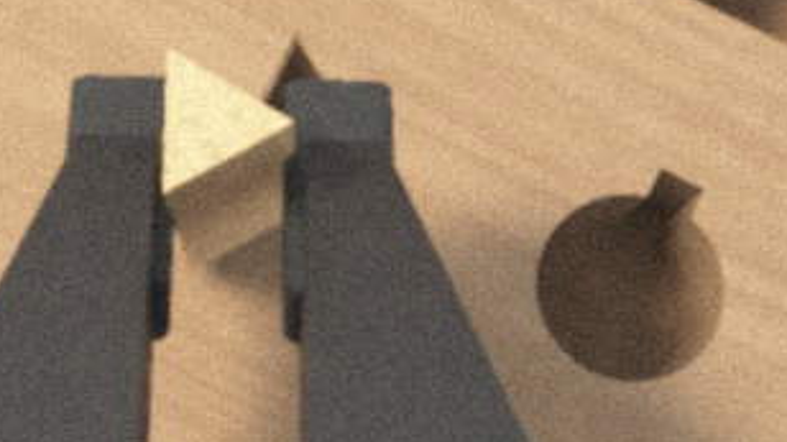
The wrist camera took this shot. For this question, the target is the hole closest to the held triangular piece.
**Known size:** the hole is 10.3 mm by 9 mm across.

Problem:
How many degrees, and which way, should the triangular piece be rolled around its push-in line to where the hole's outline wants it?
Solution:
27° clockwise.
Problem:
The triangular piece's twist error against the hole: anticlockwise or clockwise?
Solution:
The twist error is anticlockwise.
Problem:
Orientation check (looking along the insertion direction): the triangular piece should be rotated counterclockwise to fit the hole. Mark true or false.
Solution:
False
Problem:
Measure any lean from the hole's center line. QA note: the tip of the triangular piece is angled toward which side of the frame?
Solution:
Right
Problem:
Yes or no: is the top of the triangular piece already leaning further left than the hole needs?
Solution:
yes
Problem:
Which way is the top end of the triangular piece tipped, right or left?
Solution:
It's tipped left.
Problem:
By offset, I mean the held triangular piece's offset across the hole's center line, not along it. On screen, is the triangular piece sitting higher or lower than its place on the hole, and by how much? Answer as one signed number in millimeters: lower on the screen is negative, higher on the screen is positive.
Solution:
-7.4 mm
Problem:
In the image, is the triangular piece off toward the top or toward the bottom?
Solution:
Bottom
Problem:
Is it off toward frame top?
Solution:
No
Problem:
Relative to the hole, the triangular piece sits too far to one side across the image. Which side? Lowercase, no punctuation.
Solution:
left
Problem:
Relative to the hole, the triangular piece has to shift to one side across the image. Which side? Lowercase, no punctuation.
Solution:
right
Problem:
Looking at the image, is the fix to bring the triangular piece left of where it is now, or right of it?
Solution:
The fix is to bring it right.
